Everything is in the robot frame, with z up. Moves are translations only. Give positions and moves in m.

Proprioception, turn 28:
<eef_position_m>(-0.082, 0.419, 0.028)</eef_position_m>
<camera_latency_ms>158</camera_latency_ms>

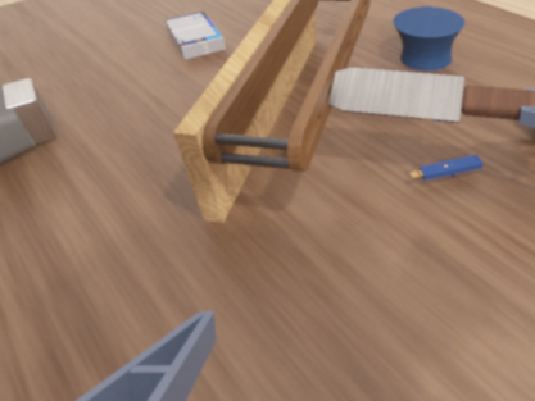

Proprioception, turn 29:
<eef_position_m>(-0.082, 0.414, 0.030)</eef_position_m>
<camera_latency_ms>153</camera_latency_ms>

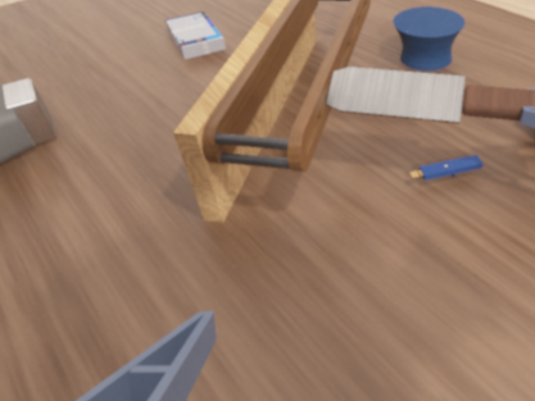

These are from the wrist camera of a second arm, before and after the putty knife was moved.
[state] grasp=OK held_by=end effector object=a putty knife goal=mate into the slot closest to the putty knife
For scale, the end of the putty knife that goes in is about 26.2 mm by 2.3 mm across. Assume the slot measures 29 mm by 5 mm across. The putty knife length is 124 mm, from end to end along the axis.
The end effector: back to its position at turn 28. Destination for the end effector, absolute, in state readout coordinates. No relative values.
(-0.082, 0.419, 0.028)
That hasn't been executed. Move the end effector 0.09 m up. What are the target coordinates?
(-0.082, 0.414, 0.120)
